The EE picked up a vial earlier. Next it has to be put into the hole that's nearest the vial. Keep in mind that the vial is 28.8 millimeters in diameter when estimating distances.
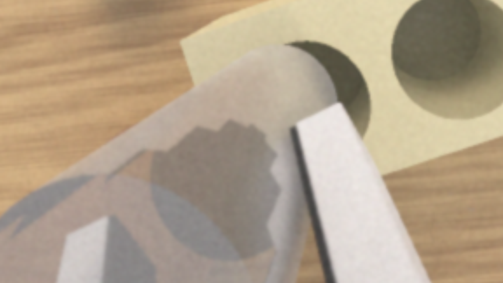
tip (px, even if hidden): (278,103)
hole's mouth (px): (307,104)
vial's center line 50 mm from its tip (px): (243,153)
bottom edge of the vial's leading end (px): (278,158)
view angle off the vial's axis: 12°
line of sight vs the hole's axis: 12°

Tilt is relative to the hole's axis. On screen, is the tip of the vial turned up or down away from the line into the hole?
down

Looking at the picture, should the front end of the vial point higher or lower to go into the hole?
higher

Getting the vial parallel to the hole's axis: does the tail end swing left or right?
right

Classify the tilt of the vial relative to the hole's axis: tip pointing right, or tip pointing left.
right

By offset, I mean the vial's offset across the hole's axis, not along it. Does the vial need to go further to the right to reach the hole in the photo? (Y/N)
Y
